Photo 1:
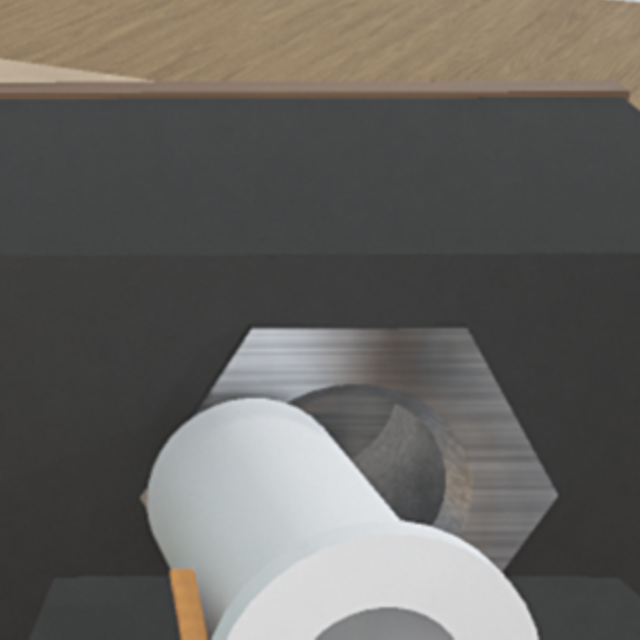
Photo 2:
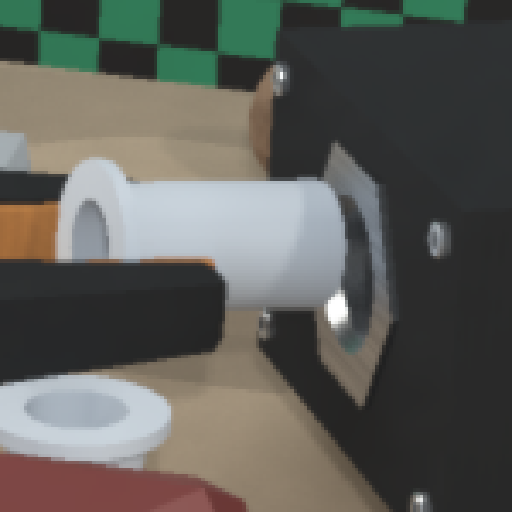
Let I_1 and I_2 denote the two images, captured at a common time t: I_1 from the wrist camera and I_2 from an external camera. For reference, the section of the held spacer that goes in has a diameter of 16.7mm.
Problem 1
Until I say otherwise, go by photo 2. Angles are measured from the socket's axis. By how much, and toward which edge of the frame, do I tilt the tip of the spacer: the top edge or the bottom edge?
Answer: 2° toward the top edge
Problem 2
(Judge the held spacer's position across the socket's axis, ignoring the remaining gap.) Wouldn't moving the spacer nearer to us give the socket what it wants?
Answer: Yes
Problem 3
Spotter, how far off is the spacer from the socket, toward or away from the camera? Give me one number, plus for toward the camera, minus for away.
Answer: -7.9 mm
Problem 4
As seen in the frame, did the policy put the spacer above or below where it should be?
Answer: Above
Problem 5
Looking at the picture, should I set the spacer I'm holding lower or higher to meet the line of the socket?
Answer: lower
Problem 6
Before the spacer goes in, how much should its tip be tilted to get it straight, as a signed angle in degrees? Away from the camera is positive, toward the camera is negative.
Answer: -9°
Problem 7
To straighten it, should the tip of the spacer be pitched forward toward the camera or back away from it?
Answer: The tip should be pitched forward toward the camera.
